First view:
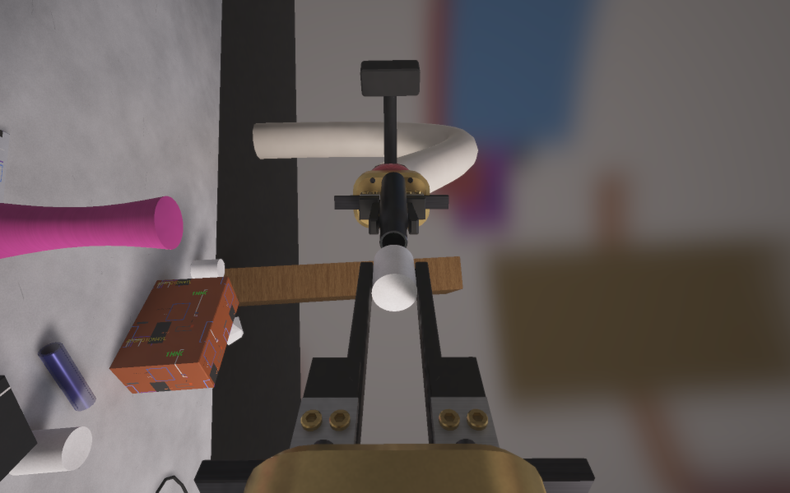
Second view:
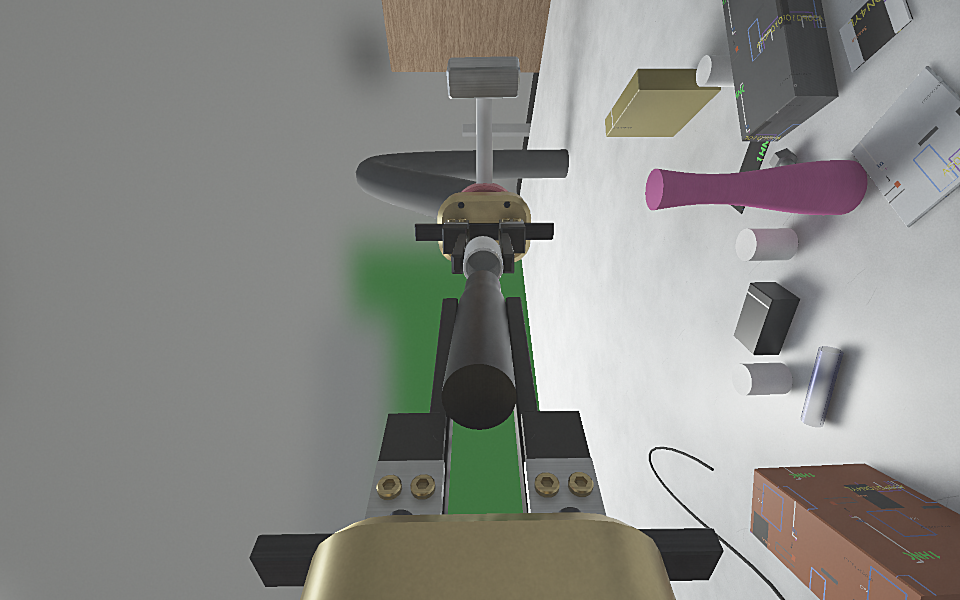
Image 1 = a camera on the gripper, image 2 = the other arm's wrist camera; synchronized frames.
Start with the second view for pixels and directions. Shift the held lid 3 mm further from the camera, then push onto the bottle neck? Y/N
Yes. It's already straight, so go ahead.
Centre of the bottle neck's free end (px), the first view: (393,242)
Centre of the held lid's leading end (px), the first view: (393,262)
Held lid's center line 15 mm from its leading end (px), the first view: (394,277)
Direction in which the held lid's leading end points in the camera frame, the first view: [-0.02, -0.47, 0.88]
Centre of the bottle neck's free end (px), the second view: (482,287)
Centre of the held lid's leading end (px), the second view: (483,267)
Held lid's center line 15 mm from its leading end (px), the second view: (482,260)
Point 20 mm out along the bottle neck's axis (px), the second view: (483,275)
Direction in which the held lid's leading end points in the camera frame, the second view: [0.00, 0.35, -0.94]
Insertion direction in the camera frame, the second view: [-0.02, 0.32, -0.95]
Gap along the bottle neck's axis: 25 mm
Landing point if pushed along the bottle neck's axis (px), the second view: (482,281)
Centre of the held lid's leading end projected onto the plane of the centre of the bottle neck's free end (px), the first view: (393,238)
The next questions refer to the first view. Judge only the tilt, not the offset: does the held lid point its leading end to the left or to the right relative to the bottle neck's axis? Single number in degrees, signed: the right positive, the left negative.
-1
